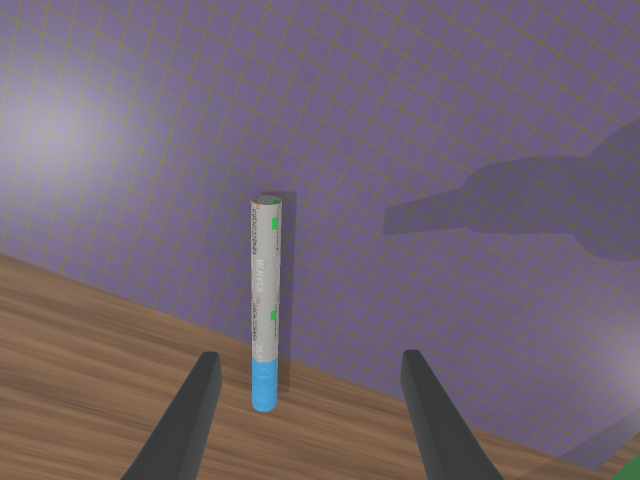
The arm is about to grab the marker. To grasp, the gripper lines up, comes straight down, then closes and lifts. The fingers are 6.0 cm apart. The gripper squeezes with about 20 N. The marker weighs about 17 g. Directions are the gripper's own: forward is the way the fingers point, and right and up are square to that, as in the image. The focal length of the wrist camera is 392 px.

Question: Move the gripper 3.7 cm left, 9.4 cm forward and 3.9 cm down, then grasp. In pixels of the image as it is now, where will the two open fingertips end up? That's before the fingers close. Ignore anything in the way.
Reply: (196, 308) and (298, 307)

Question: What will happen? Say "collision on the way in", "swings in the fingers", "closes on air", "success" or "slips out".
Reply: success
